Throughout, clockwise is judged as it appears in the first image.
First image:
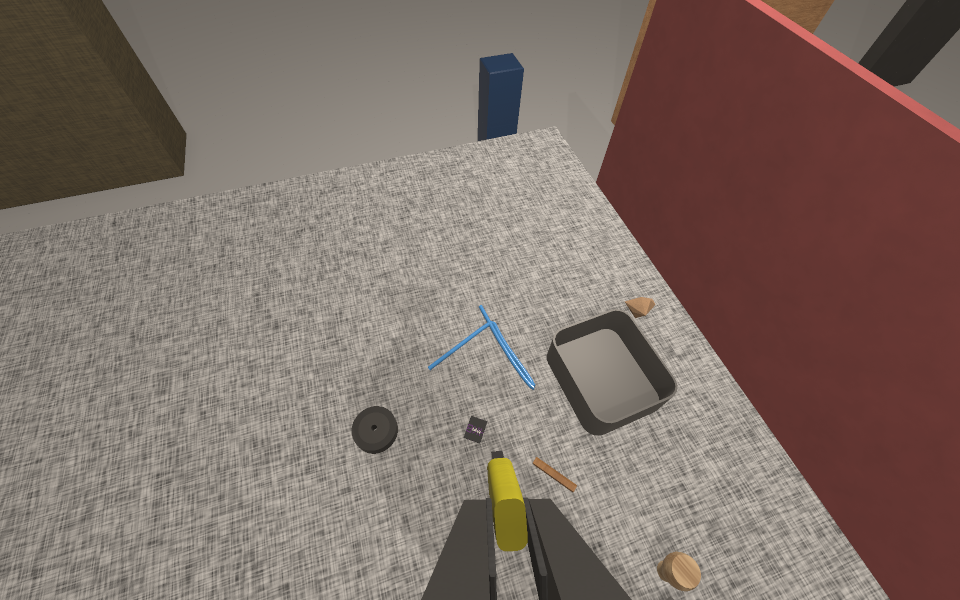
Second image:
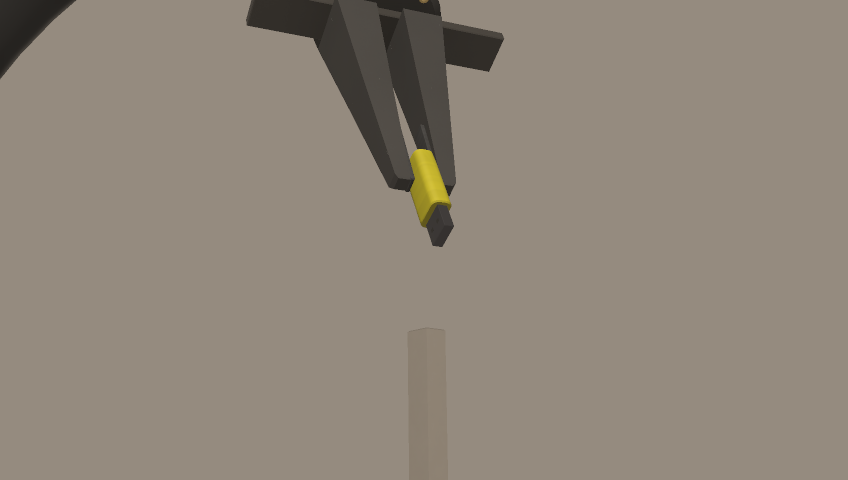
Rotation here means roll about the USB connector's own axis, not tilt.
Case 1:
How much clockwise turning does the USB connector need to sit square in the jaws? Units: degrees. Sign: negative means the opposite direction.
3
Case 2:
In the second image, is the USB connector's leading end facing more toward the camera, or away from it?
toward
